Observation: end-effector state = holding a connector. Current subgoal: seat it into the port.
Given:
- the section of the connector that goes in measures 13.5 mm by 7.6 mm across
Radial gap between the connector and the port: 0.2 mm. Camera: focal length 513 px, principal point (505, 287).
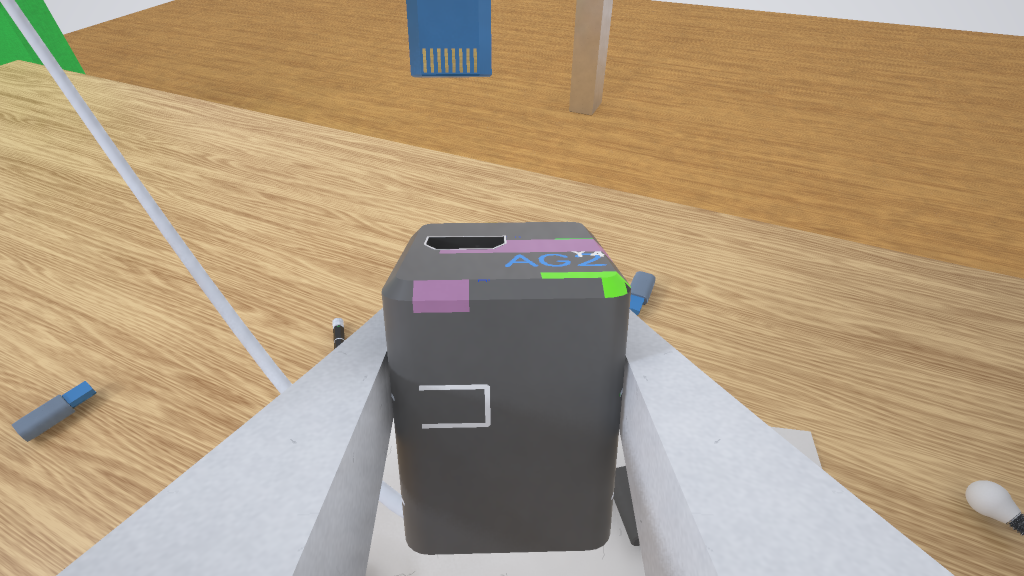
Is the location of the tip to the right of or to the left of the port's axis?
left
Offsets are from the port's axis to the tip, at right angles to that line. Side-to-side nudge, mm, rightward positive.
1 mm
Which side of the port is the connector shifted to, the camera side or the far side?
The far side, 6 mm.
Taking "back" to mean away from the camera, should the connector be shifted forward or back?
forward
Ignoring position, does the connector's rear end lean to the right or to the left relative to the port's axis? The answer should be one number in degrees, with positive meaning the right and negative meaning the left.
0.0
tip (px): (451, 76)
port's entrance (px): (465, 242)
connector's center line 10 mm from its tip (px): (449, 9)
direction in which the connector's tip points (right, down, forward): [0.01, 0.94, 0.35]
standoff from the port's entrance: 27 mm
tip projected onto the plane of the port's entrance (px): (458, 234)
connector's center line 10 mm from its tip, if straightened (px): (449, 9)
